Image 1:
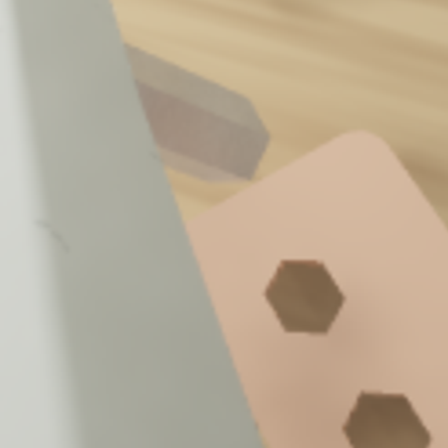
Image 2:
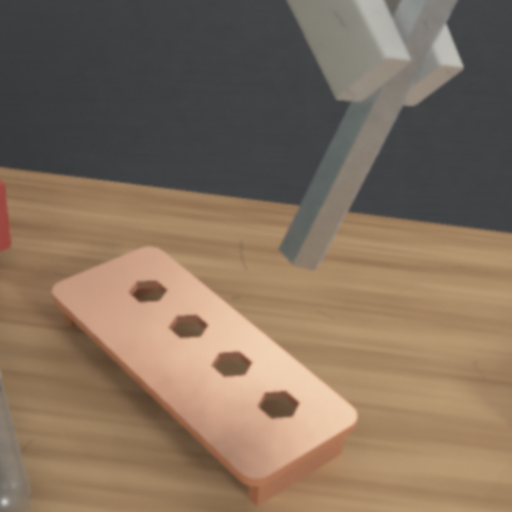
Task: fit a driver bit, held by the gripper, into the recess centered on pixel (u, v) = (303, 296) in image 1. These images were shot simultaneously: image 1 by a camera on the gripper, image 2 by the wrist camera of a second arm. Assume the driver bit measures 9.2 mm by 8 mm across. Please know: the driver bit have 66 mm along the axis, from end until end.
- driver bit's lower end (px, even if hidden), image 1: [232, 141]
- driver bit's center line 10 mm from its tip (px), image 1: [173, 117]
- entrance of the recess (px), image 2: [278, 404]
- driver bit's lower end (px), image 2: [298, 258]
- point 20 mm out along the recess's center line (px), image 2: [284, 335]
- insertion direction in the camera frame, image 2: [-0.08, 0.79, 0.60]
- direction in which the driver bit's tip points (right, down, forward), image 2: [-0.41, 0.80, 0.44]
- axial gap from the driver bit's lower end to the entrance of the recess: 44.4 mm
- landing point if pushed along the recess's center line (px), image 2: [282, 424]
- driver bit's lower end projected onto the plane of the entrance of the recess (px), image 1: [302, 245]
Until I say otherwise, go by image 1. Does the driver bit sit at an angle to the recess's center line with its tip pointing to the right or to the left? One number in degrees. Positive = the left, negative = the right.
-21
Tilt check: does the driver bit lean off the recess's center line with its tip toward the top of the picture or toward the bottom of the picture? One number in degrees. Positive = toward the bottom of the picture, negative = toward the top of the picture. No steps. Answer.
0
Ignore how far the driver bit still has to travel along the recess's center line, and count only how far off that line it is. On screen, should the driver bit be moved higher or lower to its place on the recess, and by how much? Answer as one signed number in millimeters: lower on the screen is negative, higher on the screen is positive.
-5.9 mm
